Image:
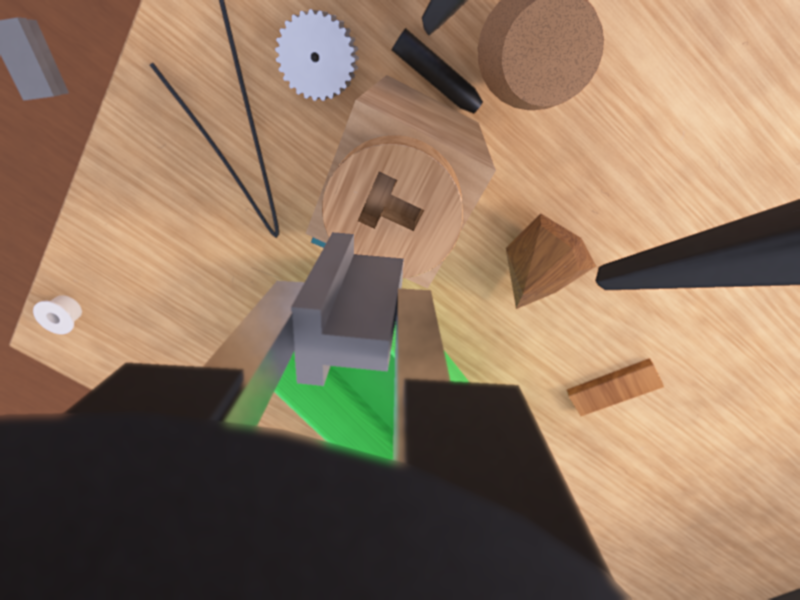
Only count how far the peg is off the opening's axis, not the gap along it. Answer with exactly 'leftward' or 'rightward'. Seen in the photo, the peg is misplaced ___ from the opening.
leftward
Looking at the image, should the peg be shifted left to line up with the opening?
No
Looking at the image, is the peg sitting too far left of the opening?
Yes
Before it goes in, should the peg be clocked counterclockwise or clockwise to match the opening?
clockwise
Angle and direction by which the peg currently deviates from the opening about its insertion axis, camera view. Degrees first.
21° counterclockwise
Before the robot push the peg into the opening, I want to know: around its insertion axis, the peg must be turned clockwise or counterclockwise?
Clockwise
